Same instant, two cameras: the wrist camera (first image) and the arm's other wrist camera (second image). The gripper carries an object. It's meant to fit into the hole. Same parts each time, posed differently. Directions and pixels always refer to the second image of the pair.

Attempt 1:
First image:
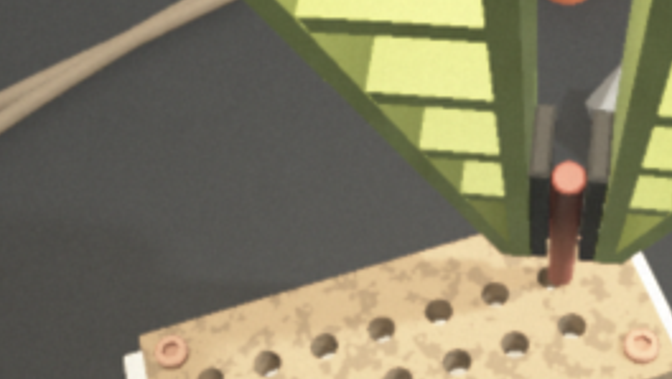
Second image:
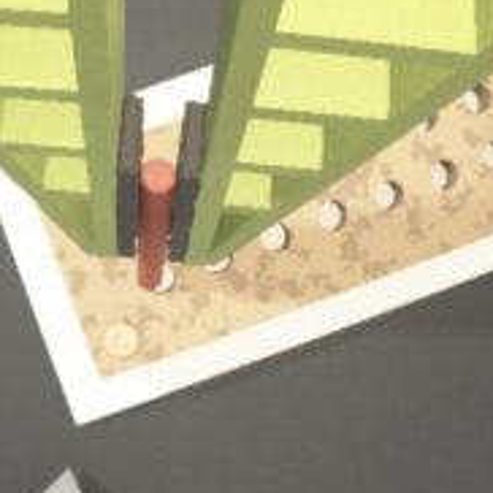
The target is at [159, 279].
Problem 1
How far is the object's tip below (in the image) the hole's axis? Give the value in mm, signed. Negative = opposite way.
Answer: 0
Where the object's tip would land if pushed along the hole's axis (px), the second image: [149, 278]
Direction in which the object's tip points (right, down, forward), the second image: [-0.03, 0.27, 0.96]
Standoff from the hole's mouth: 1 mm

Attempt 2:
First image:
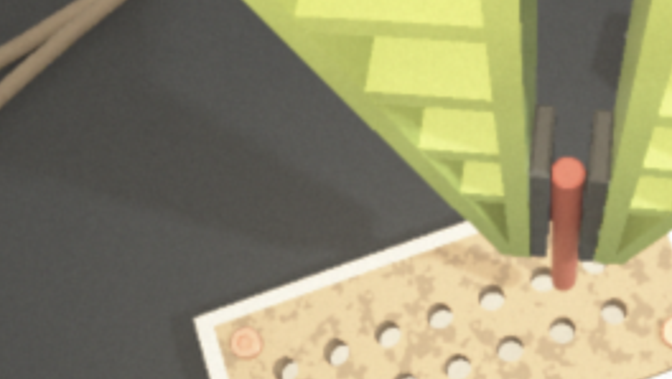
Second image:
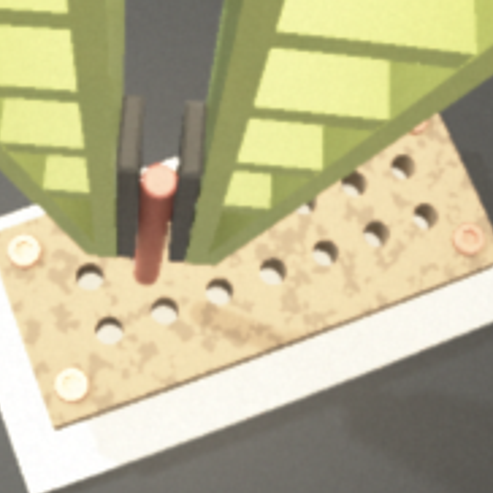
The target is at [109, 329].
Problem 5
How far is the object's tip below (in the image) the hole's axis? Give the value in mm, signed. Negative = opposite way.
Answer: -7
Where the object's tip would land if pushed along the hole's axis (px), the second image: [144, 292]
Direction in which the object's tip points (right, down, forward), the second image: [-0.04, 0.24, 0.97]
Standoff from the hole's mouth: 12 mm

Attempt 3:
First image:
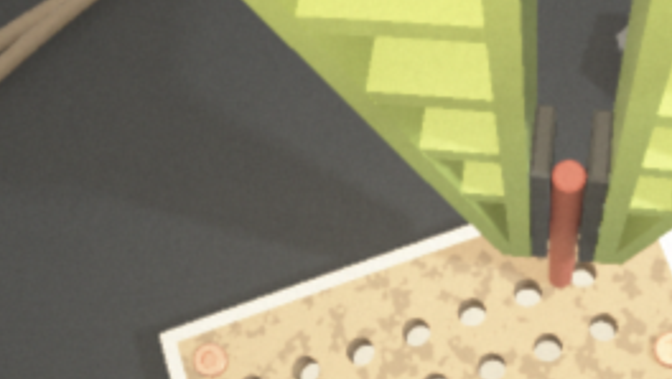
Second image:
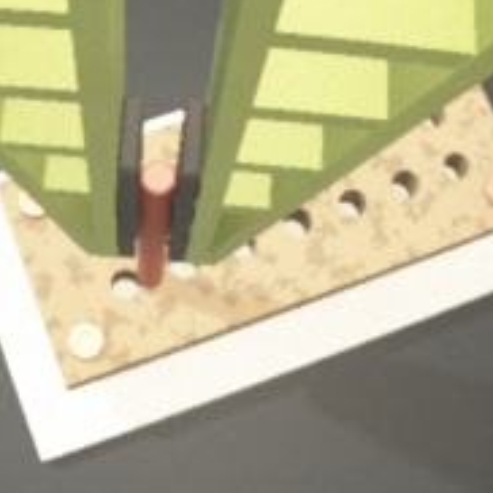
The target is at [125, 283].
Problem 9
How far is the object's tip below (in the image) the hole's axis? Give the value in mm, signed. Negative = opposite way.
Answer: -1
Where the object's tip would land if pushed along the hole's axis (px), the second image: [149, 278]
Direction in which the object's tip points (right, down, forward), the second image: [-0.03, 0.26, 0.97]
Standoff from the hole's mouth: 1 mm

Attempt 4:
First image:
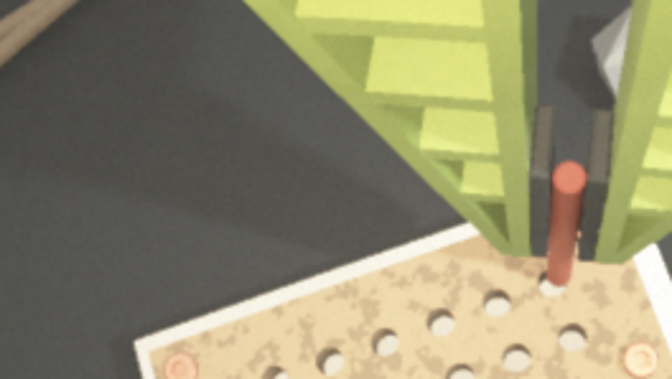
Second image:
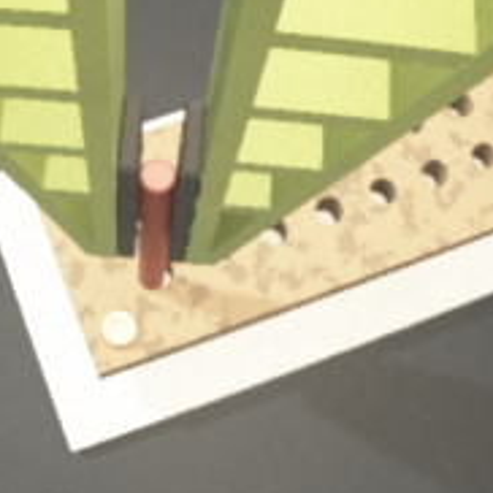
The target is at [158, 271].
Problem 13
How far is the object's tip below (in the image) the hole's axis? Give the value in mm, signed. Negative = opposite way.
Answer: +1
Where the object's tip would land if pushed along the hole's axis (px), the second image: [151, 278]
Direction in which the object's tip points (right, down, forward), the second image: [-0.02, 0.27, 0.96]
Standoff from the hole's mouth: 0 mm

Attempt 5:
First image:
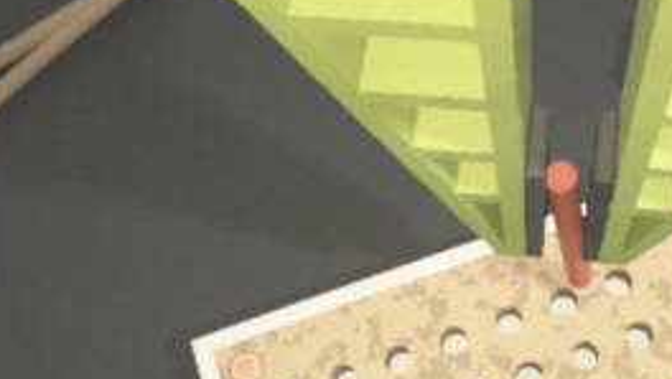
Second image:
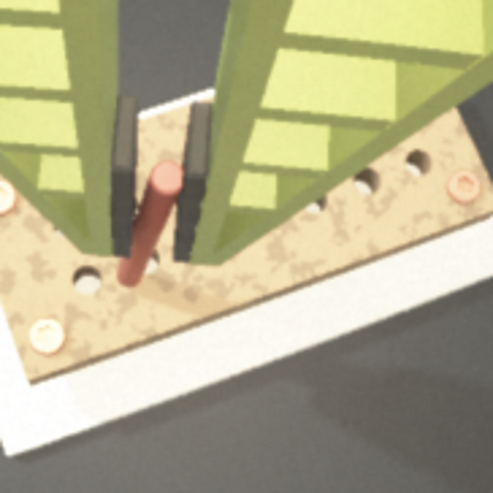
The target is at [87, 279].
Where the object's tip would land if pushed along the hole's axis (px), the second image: [128, 279]
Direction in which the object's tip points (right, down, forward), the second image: [-0.12, 0.25, 0.96]
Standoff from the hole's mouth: 3 mm

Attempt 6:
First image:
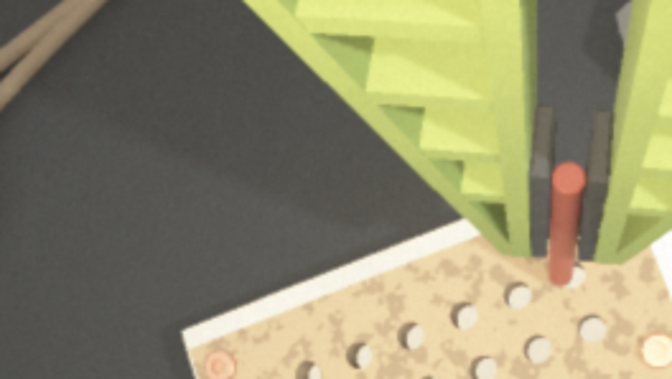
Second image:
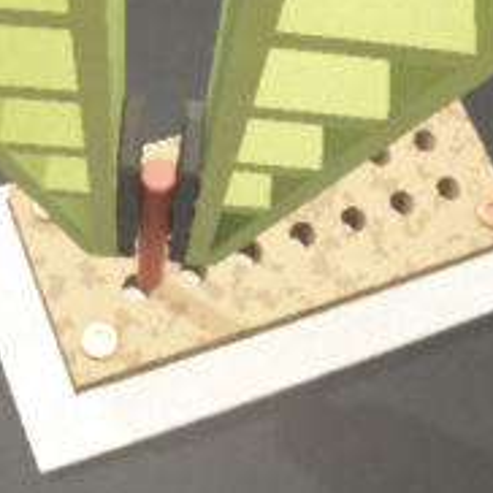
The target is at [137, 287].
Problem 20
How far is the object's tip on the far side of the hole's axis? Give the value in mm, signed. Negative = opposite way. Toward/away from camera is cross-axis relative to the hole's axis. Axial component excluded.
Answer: +1
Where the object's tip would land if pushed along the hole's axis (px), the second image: [147, 284]
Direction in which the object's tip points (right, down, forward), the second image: [-0.03, 0.27, 0.96]
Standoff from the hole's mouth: 3 mm
